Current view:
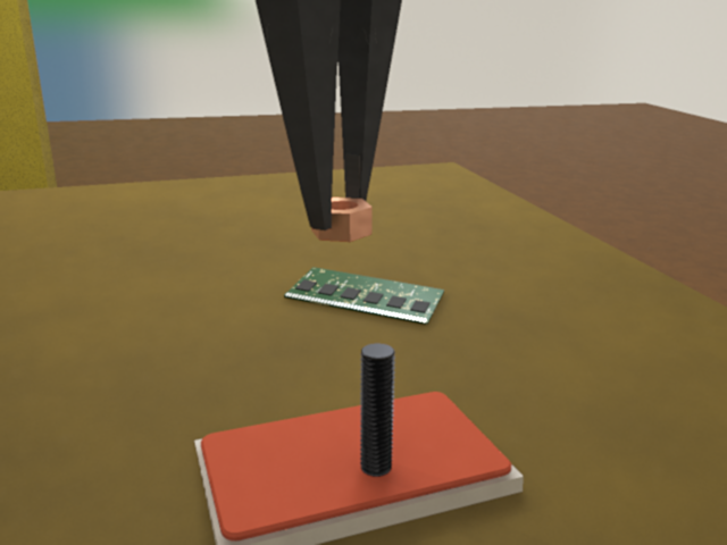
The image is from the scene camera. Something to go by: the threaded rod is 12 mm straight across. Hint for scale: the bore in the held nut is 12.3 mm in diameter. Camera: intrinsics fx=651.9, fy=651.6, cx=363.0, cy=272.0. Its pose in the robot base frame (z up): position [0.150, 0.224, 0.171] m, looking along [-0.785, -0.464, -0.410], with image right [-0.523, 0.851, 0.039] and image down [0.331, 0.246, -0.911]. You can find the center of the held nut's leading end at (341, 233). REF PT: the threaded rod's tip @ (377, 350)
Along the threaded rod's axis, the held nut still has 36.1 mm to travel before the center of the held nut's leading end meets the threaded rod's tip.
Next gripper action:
Swing the held nut's tail end 2° away from the camera, pivoting on its leading end. Shift the held nut 13 mm right and 20 mm towards the camera. Then push it straight on.
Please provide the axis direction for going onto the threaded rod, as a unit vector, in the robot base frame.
[0.06, 0.07, -1.00]
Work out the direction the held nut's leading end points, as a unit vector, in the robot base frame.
[0.02, 0.07, -1.00]
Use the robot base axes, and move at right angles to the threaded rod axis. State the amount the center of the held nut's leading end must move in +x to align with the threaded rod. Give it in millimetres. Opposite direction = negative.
10
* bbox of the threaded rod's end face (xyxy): [361, 343, 394, 357]
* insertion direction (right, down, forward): [-0.01, 0.94, 0.33]
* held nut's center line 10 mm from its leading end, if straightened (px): (341, 205)
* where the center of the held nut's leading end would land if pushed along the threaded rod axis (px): (341, 326)
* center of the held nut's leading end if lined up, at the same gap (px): (379, 250)
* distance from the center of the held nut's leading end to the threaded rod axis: 24 mm
